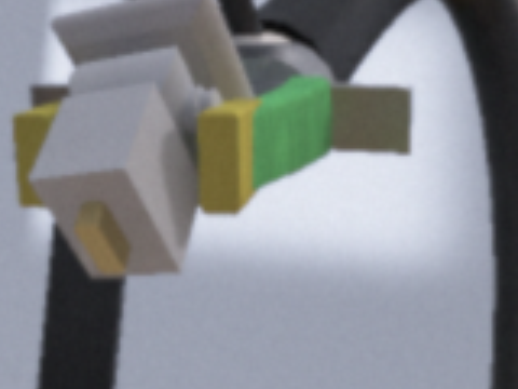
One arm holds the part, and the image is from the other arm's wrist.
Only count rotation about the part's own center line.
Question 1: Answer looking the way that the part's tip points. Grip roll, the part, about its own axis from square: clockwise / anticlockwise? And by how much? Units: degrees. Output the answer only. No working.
10.3° clockwise
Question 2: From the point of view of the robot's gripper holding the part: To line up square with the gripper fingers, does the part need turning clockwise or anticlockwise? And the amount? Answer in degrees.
10.3° anticlockwise
